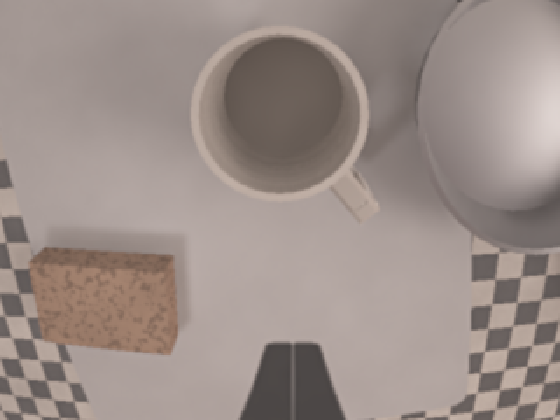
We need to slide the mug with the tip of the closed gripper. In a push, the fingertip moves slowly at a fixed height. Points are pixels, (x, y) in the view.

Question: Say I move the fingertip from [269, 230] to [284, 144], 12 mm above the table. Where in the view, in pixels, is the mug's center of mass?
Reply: [289, 112]

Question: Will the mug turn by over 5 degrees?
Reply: No
